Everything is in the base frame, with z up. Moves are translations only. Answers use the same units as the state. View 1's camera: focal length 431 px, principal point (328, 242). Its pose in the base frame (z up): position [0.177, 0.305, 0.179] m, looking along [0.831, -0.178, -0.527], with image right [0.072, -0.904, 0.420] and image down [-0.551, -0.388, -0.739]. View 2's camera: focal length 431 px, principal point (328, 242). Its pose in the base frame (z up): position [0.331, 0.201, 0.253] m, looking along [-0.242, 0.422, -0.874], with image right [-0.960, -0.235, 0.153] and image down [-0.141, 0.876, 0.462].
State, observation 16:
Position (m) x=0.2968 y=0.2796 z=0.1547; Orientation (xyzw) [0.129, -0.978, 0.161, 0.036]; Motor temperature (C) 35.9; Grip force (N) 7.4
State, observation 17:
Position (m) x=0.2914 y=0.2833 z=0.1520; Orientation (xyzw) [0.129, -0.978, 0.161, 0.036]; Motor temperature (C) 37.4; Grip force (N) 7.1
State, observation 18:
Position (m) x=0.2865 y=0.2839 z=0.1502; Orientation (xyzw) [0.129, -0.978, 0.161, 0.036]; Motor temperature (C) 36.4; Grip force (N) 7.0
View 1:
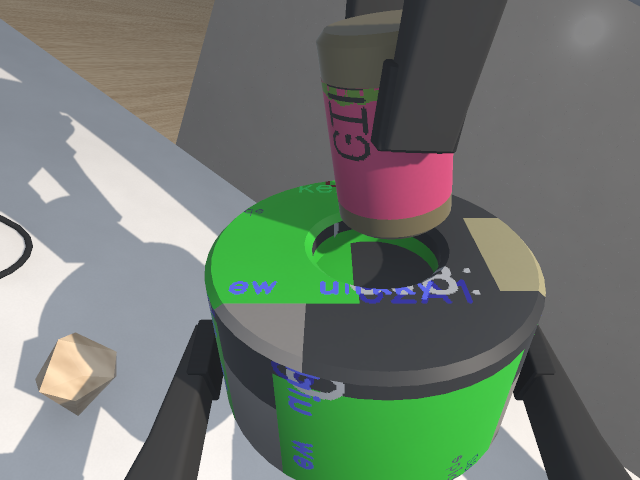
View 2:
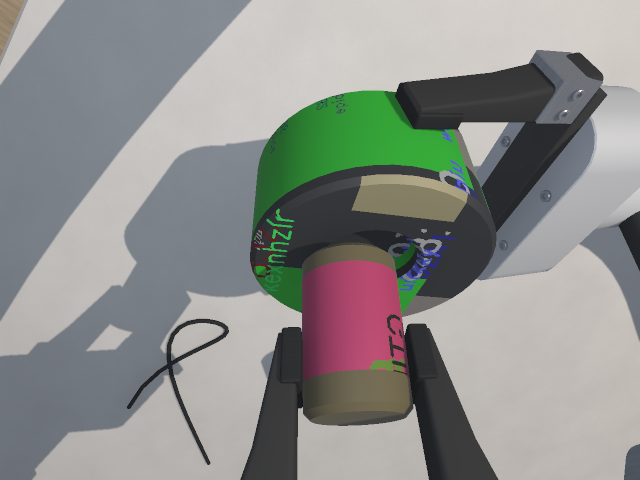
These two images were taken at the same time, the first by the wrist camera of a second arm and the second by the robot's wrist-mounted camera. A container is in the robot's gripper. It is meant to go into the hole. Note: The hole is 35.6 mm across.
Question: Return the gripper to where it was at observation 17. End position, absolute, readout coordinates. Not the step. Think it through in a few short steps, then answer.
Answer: Now at x=0.2865 y=0.2839 z=0.1502
Move by x=0.0049 y=-0.0006 z=0.0018
x: 0.2865 + 0.0049 = 0.2914
y: 0.2839 - 0.0006 = 0.2833
z: 0.1502 + 0.0018 = 0.1520
Answer: x=0.2914 y=0.2833 z=0.1520

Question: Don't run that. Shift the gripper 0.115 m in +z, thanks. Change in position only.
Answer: x=0.0000 y=0.0000 z=0.1150
